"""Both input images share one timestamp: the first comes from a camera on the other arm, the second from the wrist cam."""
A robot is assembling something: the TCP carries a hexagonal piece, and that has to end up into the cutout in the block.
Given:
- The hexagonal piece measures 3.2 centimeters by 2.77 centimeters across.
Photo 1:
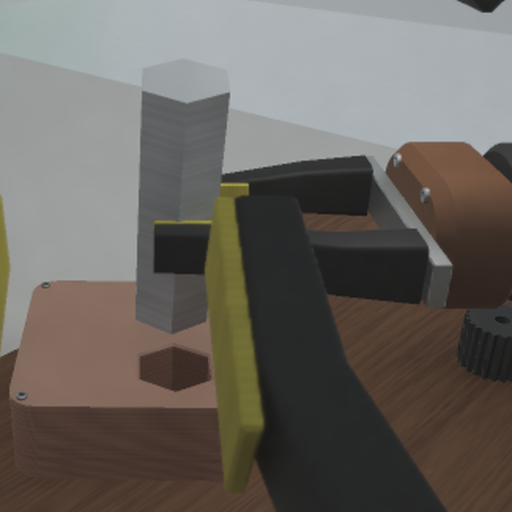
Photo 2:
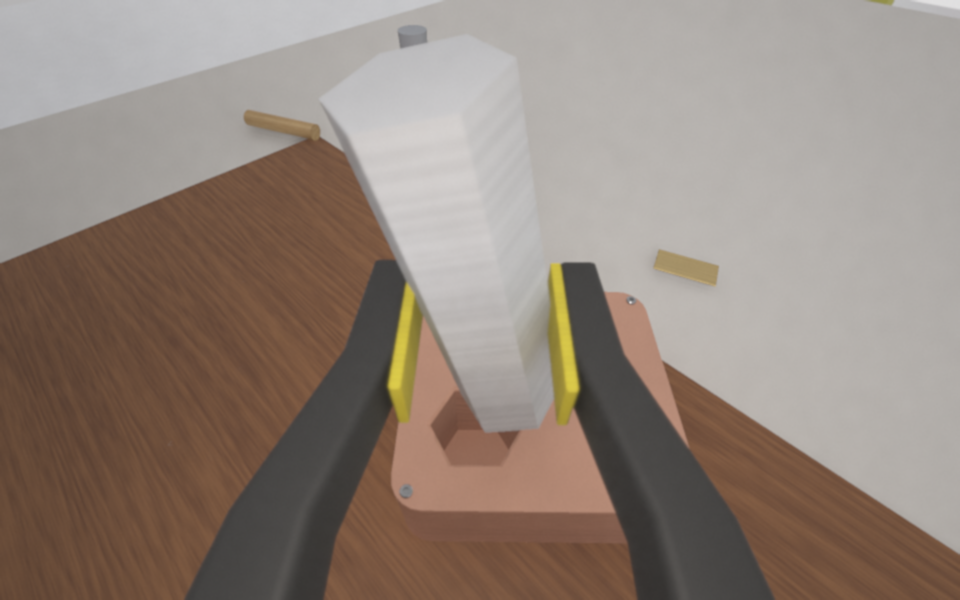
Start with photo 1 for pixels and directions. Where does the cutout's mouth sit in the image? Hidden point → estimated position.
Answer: (174, 366)

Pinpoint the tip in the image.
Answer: (170, 306)

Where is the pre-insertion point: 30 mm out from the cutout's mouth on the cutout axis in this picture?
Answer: (176, 300)

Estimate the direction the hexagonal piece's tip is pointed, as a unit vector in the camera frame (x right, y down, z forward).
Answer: [0.01, 0.78, 0.63]

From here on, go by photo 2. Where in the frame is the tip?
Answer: (510, 389)

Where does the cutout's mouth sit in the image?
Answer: (476, 424)

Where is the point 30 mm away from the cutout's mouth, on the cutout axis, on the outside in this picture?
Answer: (475, 377)

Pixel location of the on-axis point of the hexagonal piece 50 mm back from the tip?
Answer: (477, 284)

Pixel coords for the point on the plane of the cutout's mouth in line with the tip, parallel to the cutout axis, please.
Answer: (507, 420)

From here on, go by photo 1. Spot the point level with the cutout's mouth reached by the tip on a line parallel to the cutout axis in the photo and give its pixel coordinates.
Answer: (169, 351)

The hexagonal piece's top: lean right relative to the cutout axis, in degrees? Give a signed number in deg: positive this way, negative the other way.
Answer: +2

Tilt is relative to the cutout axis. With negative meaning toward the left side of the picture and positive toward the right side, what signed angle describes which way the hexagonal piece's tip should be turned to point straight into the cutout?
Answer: +2°

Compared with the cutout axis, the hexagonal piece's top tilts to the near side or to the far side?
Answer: near side

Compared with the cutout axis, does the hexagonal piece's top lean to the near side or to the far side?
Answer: near side

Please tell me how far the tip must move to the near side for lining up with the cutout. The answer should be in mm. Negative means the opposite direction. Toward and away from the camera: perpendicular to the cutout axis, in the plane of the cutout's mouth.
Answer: +10.7

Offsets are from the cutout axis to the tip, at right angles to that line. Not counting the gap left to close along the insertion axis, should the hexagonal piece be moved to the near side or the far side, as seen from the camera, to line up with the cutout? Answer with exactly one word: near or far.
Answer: near

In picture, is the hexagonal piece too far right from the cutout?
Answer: No

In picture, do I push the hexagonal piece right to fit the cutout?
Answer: Yes

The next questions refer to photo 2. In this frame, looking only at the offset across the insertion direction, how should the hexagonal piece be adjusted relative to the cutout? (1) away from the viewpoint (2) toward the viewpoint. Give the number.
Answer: 2

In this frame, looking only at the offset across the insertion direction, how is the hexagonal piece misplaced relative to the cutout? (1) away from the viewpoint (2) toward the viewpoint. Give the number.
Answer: 1
